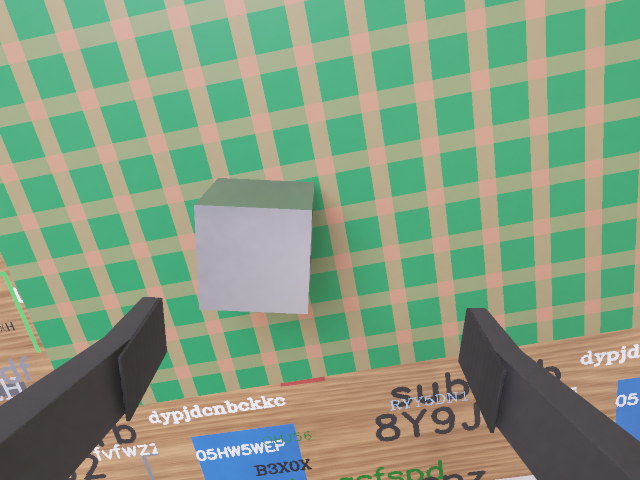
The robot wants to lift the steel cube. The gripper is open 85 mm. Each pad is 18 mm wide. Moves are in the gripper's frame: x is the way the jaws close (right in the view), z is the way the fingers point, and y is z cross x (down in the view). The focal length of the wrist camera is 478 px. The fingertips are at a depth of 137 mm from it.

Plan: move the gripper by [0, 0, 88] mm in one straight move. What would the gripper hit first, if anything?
The steel cube

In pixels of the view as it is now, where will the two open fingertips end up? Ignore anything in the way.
[224, 225] and [409, 231]
